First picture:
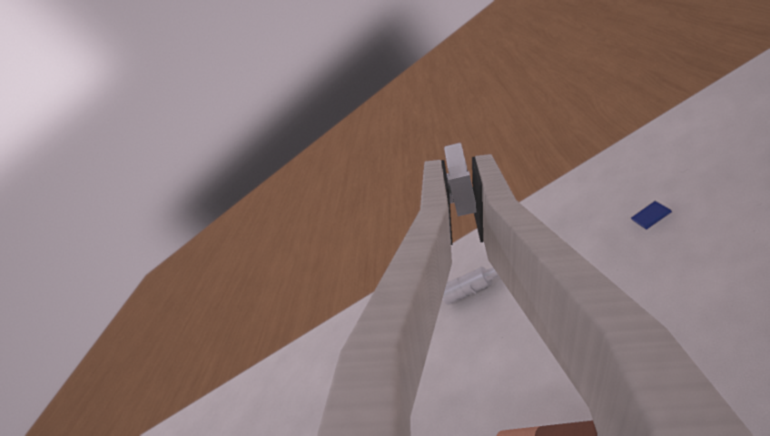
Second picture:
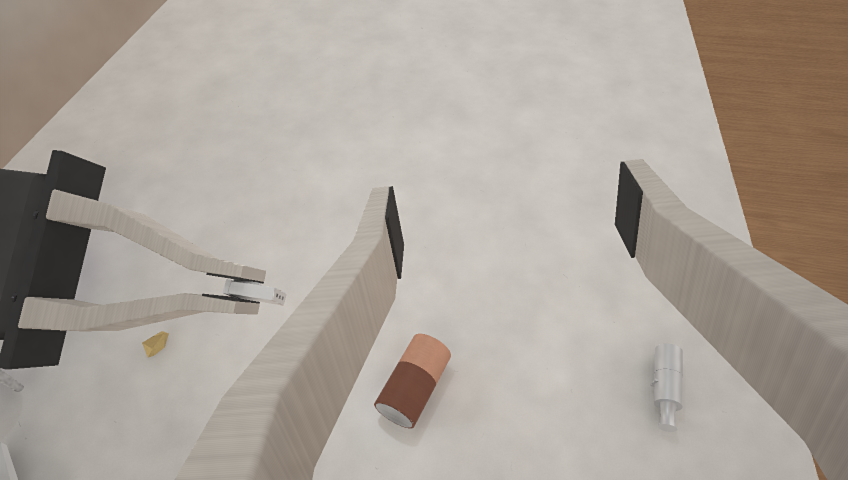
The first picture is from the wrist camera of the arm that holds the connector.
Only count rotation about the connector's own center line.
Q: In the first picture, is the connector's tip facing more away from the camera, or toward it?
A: Away

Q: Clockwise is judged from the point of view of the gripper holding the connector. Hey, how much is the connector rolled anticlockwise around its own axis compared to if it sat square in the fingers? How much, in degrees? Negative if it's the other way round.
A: 9
